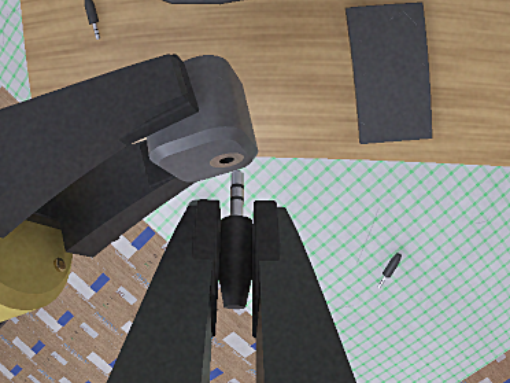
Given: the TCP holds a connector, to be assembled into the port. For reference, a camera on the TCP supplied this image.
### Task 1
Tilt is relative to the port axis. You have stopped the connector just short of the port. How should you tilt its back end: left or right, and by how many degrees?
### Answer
Right, 11°
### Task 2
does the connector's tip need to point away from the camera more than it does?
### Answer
no
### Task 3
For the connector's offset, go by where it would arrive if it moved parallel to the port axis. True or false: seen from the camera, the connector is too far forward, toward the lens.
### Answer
False
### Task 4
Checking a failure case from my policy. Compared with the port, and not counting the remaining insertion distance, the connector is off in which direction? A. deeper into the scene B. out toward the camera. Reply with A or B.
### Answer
A
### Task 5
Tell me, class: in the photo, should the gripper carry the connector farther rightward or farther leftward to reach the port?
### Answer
It should carry it farther leftward.
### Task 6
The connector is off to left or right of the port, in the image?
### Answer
Right
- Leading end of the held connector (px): (237, 172)
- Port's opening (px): (226, 160)
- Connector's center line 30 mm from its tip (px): (235, 282)
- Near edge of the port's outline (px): (225, 157)
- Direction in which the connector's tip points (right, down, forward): [0.03, -0.91, 0.40]
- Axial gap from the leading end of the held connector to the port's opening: 0.0027 m
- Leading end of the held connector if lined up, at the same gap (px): (228, 169)
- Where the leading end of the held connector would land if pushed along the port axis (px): (235, 162)
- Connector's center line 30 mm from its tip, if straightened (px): (259, 282)
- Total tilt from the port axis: 14°
